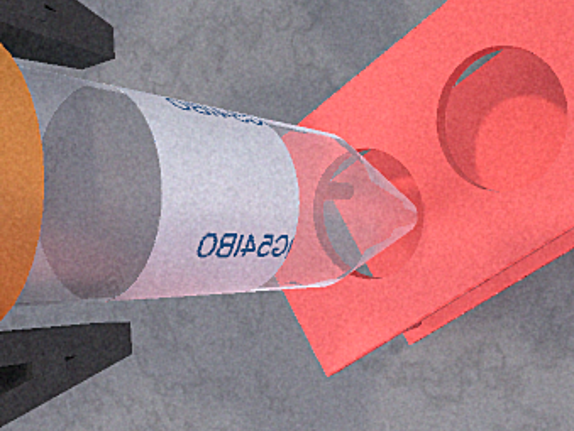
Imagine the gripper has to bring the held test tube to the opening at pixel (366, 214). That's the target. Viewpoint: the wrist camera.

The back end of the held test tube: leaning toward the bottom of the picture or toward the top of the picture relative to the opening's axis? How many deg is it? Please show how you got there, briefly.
Tip at [404, 216]
50 mm back along its center line: [171, 199]
If it were straight, that would be at [200, 225]
The difference has a component of 28.1 px toward the top of the picture
At about 7.35 px/mm, that's 28.1 / 7.35 = 3.8 mm
Its back end leans asin(3.8 / 50) = 4° that way, so its tip points toward the bottom of the picture
=> 4 degrees up

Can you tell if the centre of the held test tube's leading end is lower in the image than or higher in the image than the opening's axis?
lower

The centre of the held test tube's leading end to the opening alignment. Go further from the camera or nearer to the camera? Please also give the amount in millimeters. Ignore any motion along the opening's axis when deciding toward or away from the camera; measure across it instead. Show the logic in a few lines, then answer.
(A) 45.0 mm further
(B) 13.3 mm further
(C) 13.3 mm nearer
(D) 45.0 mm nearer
Tip at [404, 216], opening at [366, 214]
Gap along the axis ≈ 5.7 mm
Pushed straight in, it lands at [418, 215]
Its miss has a component of 52.2 px nearer to the camera
Scale that way ≈ 3.92 px/mm
Offset = 52.2 / 3.92 = 13.3 mm
=> B

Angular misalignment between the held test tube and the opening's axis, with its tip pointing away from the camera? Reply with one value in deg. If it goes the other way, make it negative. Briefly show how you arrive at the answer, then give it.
If it were straight, the held test tube would be seen about 33° from end-on
It's seen about 39° from end-on
Its back end leans 39 - 33 = 6° further from the camera, so its tip points nearer to the camera
=> -6

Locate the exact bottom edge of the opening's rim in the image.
[370, 279]

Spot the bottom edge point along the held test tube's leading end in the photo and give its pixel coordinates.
[404, 232]

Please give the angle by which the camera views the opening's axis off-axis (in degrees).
36

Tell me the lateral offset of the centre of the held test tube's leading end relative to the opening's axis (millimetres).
13.3
